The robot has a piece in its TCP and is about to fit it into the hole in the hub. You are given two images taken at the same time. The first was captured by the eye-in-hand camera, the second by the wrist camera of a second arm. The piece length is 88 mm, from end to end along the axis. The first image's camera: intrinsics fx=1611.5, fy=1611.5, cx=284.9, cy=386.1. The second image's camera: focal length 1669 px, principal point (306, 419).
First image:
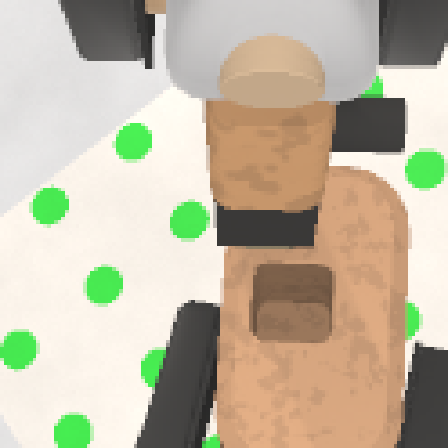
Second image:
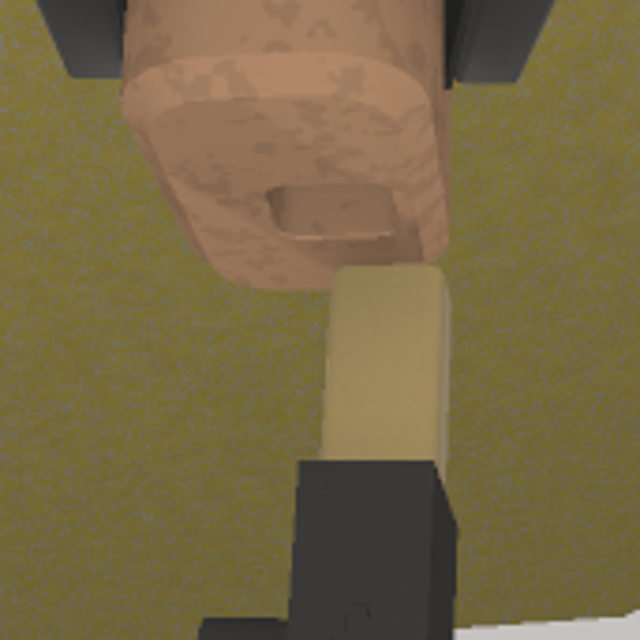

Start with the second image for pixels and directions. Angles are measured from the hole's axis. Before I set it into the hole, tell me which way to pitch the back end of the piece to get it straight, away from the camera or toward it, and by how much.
Away from the camera by 1.5°
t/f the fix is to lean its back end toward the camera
false
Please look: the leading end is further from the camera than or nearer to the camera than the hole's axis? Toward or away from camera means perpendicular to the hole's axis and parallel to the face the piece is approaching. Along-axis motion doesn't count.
Further
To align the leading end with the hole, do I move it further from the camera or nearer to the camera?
Nearer
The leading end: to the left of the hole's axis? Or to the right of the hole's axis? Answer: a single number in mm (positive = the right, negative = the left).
5
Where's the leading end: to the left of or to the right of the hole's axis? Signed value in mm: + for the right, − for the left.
5
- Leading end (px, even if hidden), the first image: (265, 211)
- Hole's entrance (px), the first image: (292, 302)
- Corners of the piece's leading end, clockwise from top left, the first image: (228, 175), (302, 176), (301, 248), (227, 247)
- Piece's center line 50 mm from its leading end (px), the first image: (269, 65)
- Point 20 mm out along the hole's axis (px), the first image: (291, 256)
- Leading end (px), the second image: (392, 287)
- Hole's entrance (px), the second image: (333, 212)
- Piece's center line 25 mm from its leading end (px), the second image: (379, 557)
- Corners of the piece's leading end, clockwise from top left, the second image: (331, 265), (440, 263), (451, 307), (348, 308)
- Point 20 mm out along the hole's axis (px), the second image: (327, 438)
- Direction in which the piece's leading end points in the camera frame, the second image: [0.06, -0.94, 0.33]
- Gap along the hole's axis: 2 mm
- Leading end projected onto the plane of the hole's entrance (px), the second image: (393, 262)
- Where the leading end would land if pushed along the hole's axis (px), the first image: (265, 217)
